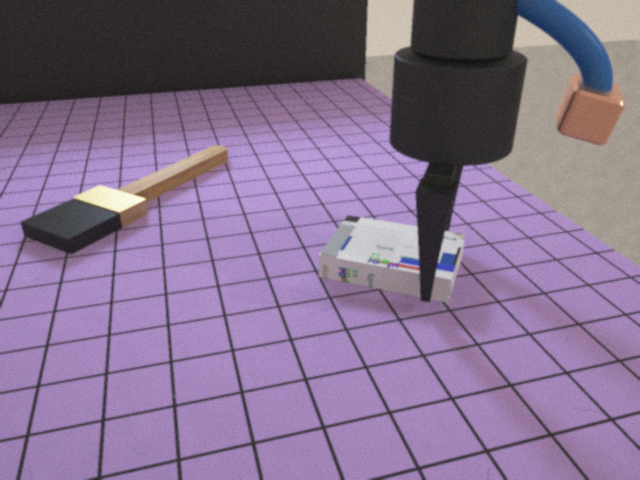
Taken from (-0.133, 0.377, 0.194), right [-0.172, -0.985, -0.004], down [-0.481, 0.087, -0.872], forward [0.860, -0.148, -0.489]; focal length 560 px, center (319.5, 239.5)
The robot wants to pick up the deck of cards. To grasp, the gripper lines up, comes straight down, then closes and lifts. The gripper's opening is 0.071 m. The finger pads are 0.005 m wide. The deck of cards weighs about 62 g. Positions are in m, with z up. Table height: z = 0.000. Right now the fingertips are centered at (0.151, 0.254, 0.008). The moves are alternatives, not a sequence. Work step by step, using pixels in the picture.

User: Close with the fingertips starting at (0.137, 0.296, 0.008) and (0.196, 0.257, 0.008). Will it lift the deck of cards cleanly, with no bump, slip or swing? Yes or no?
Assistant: Open fingertips: (376, 282) and (408, 230)
Their height above the table: 0.008 m
Way in: clear.
The fingers overlap it by 0.008 m from their tips.
Width at the pads: 0.057 m
Once gripped, the pads press on it head-on.
Weight: about 62 g
Center of mass: (393, 255), 0.001 m horizontally from the middle of where it's gripped
The pads can hold that.
Answer: Yes

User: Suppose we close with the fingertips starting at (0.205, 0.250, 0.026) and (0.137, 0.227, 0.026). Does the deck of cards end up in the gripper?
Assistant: Open fingertips: (417, 202) and (488, 246)
Their height above the table: 0.026 m
Way in: clear.
Between the pads: nothing. They close 0.009 m short of it.
Answer: No

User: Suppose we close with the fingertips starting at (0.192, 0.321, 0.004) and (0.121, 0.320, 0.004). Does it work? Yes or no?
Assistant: Open fingertips: (319, 246) and (342, 307)
Their height above the table: 0.004 m
Way in: clear.
The fingers overlap it by 0.012 m from their tips.
They meet a corner or a slope.
That's too steep for friction to hold.
Answer: No
